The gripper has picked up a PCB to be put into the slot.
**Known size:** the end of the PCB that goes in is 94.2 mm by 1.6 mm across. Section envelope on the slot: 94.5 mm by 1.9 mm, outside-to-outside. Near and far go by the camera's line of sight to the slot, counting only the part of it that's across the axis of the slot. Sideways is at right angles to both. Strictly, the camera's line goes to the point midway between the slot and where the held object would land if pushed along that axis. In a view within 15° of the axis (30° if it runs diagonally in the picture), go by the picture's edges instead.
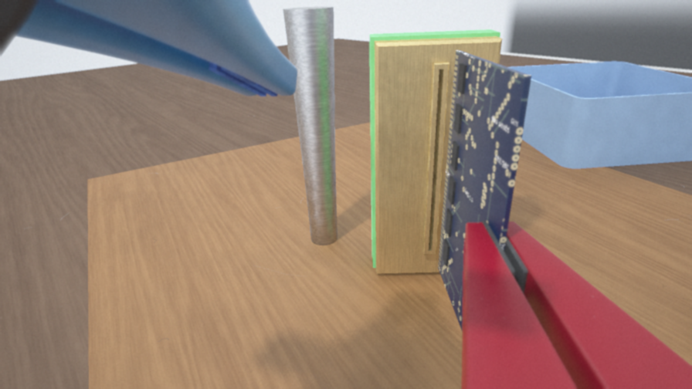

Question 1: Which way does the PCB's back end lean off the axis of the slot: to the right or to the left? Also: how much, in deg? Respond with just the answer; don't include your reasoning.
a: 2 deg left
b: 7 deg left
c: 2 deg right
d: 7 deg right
c
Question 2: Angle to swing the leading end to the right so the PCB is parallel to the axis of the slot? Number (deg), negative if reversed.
2
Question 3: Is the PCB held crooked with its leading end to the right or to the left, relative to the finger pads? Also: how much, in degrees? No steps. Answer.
1 deg left
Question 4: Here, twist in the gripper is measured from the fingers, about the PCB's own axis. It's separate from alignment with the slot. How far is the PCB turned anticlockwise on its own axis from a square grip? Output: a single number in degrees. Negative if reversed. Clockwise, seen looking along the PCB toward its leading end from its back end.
-1
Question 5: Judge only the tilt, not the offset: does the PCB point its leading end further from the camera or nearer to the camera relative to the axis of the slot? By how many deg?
1 deg further
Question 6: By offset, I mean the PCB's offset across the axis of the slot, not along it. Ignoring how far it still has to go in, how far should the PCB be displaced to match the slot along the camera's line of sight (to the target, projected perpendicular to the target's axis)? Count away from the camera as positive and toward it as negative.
+10 mm
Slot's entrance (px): (435, 169)
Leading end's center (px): (447, 171)
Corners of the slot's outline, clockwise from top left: (438, 73), (443, 73), (432, 247), (428, 247)
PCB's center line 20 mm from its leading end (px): (460, 190)
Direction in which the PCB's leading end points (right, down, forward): [-0.01, -0.40, 0.91]
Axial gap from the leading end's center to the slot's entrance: 29 mm
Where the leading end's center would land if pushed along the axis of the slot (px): (435, 147)
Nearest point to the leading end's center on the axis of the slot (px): (447, 195)
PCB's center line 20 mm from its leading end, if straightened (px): (459, 192)
